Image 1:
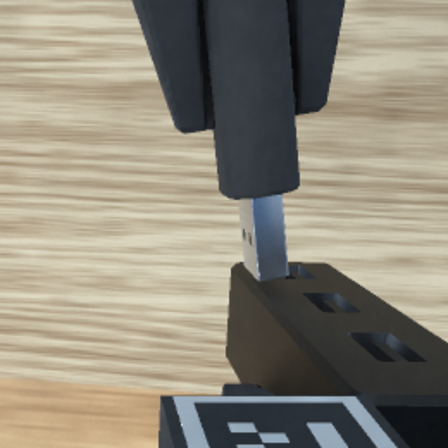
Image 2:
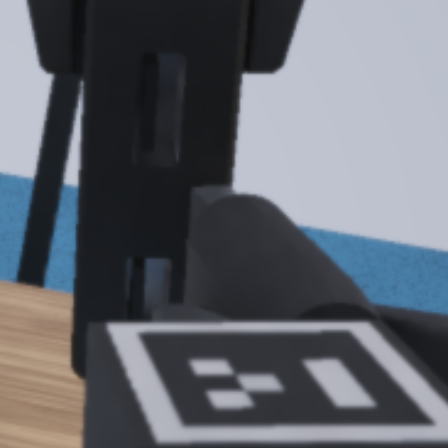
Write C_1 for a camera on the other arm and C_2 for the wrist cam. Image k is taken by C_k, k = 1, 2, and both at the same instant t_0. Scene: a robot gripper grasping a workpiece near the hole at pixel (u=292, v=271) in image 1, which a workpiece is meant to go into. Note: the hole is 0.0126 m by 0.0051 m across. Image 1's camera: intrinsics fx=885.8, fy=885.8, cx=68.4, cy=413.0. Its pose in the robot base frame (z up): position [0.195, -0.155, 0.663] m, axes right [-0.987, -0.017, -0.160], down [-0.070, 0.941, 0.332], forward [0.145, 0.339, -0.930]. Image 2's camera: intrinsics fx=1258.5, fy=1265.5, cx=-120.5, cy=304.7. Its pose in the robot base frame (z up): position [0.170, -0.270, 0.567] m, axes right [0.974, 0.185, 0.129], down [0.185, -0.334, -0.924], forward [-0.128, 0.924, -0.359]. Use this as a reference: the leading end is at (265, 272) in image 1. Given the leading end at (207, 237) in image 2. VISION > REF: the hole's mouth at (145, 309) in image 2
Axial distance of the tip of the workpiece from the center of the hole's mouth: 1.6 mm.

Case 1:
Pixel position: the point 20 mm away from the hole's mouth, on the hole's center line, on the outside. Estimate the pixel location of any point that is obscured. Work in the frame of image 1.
(303, 141)

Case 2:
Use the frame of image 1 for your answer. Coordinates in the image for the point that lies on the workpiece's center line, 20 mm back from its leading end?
(253, 134)

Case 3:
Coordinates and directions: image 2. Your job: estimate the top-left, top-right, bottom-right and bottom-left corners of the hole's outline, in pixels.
(126, 257), (171, 258), (164, 360), (120, 357)

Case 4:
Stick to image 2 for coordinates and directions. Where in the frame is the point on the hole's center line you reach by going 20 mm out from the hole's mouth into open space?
(150, 377)

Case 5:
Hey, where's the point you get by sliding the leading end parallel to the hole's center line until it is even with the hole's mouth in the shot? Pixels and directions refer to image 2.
(206, 233)

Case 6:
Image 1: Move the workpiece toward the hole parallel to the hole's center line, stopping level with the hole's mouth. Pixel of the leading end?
(265, 282)

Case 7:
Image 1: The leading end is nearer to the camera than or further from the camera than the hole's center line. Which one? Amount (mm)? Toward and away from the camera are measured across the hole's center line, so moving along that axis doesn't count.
nearer, 10.5 mm

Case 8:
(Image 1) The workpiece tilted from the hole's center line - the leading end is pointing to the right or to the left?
right

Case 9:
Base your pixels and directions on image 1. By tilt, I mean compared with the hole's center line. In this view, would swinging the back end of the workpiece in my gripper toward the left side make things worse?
Yes

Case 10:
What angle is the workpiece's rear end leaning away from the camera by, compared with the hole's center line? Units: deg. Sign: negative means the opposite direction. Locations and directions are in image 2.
2

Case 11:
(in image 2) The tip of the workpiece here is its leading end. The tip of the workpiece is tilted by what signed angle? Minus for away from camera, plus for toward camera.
+2°

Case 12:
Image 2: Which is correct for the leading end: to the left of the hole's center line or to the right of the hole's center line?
right

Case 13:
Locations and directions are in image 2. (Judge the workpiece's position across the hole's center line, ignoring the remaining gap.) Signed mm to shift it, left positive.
8.0 mm

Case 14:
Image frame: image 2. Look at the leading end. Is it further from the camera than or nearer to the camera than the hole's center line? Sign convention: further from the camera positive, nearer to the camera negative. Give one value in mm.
-8.0
